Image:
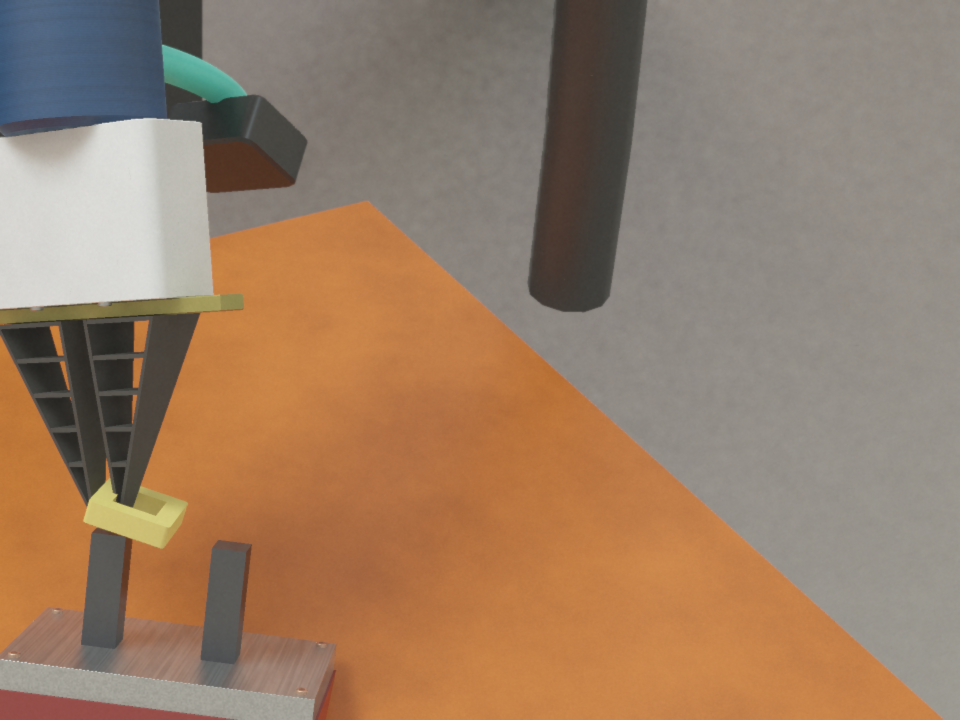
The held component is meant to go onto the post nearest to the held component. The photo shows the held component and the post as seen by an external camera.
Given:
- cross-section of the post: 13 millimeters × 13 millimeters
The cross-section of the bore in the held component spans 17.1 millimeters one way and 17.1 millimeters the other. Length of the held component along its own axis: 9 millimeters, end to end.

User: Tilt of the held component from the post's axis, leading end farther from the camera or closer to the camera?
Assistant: Farther
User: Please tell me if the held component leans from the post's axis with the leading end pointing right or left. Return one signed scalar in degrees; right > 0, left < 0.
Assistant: -10
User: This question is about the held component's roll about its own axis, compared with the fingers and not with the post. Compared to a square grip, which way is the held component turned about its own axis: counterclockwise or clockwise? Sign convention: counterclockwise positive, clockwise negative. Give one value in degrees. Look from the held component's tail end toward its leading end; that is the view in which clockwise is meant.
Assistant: 29
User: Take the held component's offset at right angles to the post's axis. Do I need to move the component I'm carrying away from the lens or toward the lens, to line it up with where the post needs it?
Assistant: I need to move it away from the lens.
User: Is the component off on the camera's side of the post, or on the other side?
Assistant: the camera's side
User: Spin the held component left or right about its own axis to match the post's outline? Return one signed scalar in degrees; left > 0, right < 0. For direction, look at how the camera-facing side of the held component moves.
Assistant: 0
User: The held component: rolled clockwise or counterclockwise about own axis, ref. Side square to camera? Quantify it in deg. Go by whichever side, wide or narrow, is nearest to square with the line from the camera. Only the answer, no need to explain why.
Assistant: Clockwise, 9°
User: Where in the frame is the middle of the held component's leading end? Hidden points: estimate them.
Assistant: (133, 522)
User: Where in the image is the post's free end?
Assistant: (112, 530)
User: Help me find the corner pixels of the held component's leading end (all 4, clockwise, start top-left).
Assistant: (105, 496), (182, 523), (162, 549), (82, 522)
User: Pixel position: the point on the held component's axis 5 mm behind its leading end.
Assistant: (137, 510)
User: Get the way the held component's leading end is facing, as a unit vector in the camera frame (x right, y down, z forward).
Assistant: [-0.32, 0.92, 0.23]
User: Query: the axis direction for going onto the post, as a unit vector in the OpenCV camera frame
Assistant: [-0.12, 0.98, 0.13]
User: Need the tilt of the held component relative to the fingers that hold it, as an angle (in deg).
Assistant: 25°
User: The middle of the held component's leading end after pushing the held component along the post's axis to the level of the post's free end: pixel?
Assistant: (132, 535)
